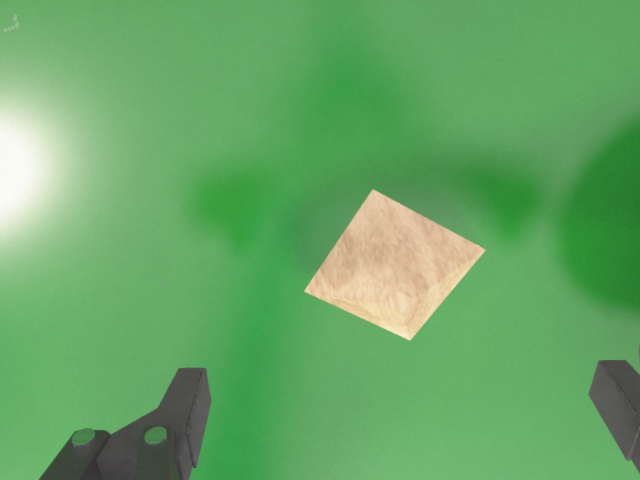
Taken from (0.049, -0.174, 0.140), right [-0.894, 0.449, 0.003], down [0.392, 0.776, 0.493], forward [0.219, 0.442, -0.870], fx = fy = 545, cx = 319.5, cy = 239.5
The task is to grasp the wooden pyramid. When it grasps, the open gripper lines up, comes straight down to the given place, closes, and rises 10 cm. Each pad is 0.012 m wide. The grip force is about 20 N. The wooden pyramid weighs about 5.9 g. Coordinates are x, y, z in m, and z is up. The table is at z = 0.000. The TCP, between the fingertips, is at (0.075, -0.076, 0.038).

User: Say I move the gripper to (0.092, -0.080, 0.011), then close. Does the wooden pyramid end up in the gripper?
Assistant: No

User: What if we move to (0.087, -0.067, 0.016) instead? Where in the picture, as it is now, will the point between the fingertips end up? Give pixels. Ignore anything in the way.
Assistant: (363, 363)
